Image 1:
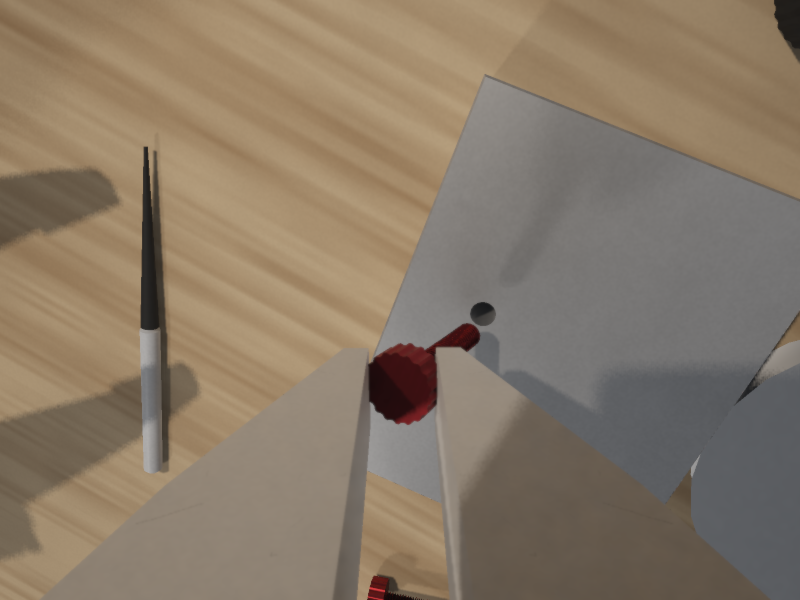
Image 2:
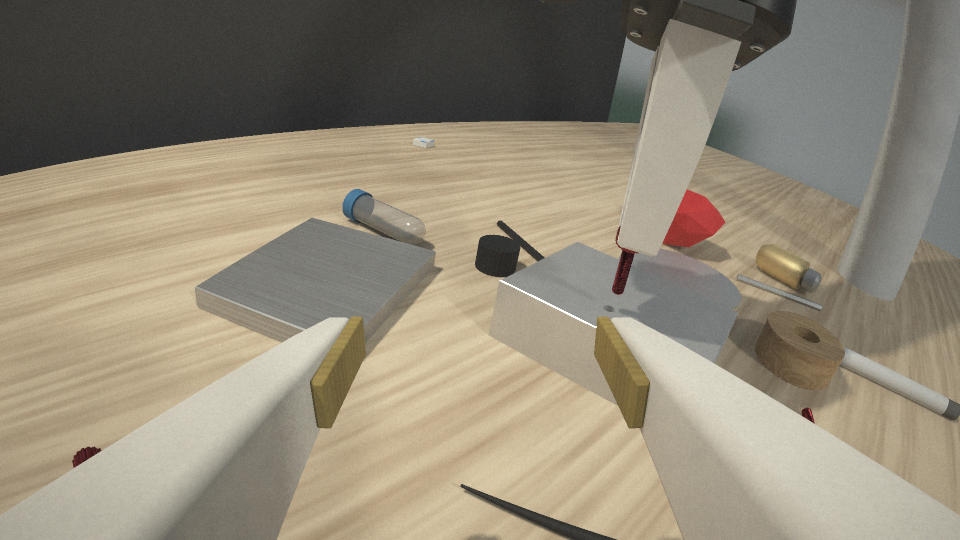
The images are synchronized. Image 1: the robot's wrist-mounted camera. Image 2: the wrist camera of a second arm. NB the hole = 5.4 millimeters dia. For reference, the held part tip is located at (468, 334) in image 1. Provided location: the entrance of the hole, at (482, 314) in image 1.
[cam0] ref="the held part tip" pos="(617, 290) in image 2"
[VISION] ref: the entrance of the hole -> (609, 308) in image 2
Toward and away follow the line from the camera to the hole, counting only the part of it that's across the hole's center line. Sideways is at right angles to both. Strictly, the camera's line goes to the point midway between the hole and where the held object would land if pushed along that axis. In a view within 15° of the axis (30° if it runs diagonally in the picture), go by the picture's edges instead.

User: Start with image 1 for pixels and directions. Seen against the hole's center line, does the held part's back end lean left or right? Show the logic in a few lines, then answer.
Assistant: Leading end at (468, 334)
20 mm back along its center line: (424, 368)
If it were straight, that would be at (459, 379)
The difference has a component of 36.7 px left
At about 6.02 px/mm, that's 36.7 / 6.02 = 6.1 mm
Its back end leans asin(6.1 / 20) = 18° that way, so its leading end points right
Answer: left

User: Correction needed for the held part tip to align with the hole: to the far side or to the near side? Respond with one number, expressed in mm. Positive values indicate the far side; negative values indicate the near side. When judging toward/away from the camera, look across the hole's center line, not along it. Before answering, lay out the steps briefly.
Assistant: Image 1: leading end at (468, 334), hole at (482, 314)
Image 2: leading end at (617, 290), hole at (609, 308)
Let g be the gap along the axis, d the offset away from image 1's camera, and s the offset to the right in image 1
s ≈ -2.0 mm
In image 1 it looks 4.5 mm out along the axis: 0.34 g + 0.94 d + 0.02 s = 4.5
In image 2 it looks 7.9 mm out along the axis: 0.89 g - 0.03 d + 0.45 s = 7.9
Solving: g = 9.9 mm, d = 1.2 mm
Answer: -1.2
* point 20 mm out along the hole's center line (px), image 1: (476, 351)
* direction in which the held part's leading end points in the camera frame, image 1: [0.48, -0.24, 0.84]
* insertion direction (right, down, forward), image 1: [0.19, -0.32, 0.93]
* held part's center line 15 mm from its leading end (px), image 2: (625, 262)
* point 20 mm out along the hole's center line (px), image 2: (622, 265)
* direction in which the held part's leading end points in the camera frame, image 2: [-0.02, 0.74, 0.68]
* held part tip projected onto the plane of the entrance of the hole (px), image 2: (610, 311)
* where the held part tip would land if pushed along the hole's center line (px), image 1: (472, 317)

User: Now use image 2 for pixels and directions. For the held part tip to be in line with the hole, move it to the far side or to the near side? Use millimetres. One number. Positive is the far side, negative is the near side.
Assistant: +2.0

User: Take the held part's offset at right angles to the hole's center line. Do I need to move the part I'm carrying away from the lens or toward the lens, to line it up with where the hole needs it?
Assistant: I need to move it away from the lens.
